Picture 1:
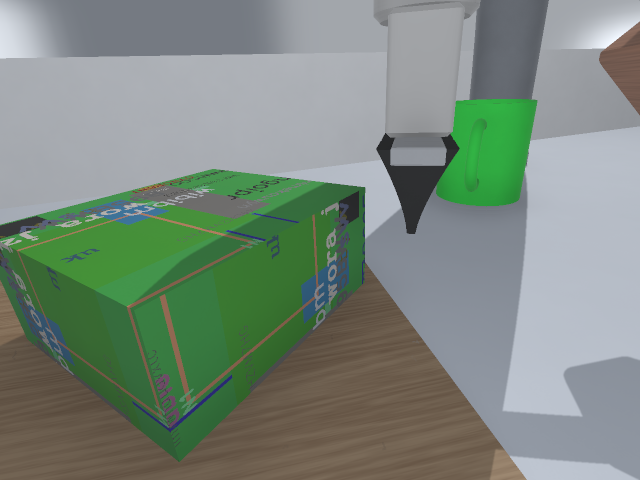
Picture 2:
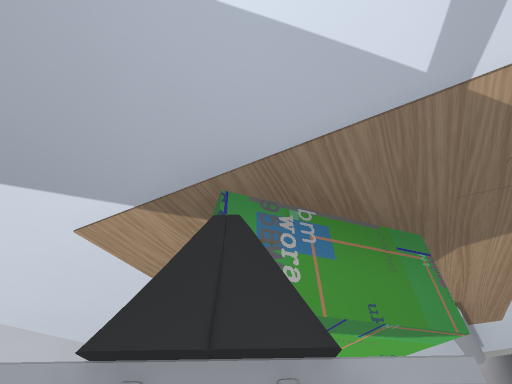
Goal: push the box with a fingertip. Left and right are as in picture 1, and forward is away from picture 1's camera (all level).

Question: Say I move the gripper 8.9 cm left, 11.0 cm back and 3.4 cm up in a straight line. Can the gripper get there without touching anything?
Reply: Yes.
